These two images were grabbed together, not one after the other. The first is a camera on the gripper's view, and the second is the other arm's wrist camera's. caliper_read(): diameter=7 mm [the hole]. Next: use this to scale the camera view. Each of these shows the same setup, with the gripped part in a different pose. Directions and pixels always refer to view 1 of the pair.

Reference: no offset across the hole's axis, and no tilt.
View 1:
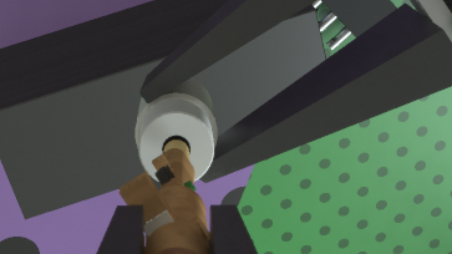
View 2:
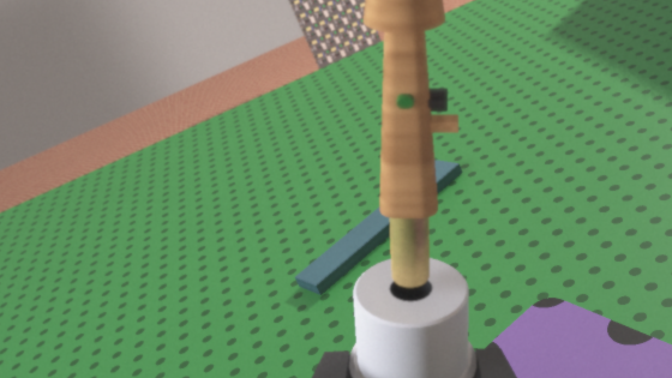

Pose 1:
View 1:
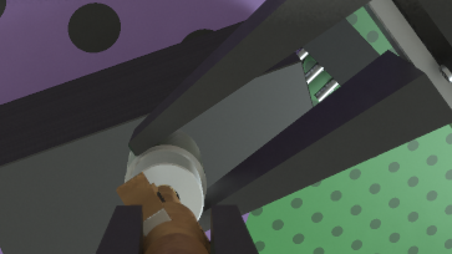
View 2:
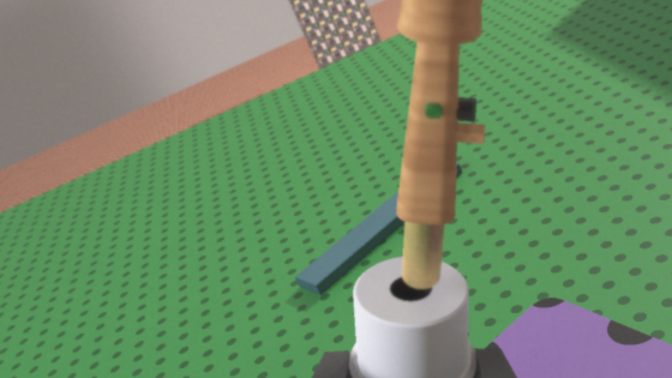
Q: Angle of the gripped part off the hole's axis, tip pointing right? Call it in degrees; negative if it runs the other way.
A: -1
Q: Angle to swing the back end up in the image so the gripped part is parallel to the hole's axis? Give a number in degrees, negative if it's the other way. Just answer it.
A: -6
